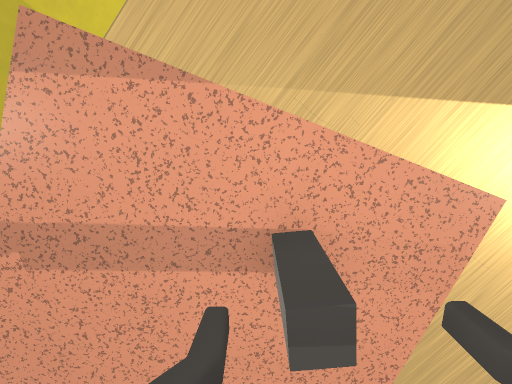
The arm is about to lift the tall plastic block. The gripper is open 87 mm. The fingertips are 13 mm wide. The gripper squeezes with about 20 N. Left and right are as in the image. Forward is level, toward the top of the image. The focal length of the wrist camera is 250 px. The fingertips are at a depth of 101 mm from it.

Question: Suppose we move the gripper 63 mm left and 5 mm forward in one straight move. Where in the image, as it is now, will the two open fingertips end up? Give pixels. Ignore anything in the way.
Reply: [68, 310] and [287, 305]

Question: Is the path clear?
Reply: No
